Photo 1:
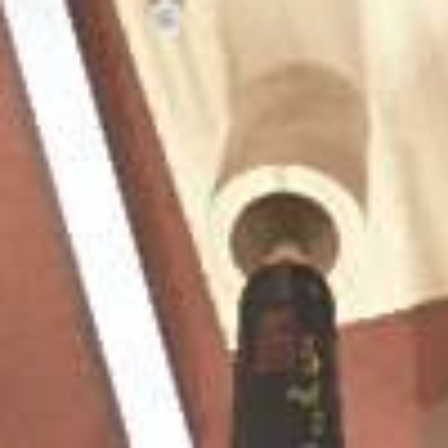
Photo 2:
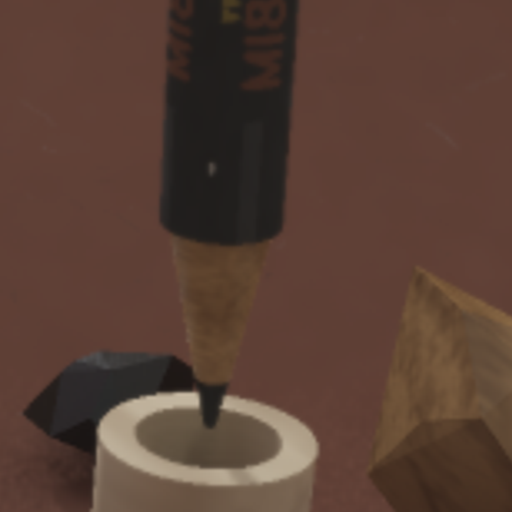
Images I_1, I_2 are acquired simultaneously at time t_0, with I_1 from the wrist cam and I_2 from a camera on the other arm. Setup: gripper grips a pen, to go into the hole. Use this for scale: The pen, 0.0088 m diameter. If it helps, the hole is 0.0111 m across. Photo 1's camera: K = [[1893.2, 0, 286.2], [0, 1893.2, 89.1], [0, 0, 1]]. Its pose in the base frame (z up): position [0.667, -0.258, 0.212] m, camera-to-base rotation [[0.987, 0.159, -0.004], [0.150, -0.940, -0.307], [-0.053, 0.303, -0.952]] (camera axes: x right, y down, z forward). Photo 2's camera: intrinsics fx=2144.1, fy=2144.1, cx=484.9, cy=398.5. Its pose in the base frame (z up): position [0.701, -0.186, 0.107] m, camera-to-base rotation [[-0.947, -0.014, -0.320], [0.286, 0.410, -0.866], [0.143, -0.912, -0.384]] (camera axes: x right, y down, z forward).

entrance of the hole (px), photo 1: (284, 243)
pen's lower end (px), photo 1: (286, 241)
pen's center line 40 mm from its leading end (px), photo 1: (286, 425)
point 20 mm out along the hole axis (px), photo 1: (272, 328)
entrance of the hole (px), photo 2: (208, 437)
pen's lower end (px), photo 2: (209, 425)
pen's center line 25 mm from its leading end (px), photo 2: (228, 103)
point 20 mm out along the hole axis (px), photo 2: (235, 182)
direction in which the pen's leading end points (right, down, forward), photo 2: [-0.11, 0.90, 0.43]
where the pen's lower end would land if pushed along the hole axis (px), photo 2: (208, 441)
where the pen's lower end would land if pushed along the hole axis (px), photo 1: (287, 236)

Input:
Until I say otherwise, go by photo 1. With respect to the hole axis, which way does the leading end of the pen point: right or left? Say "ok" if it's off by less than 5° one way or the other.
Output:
ok

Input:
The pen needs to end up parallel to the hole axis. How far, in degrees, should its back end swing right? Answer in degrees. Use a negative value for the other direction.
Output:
-2.8
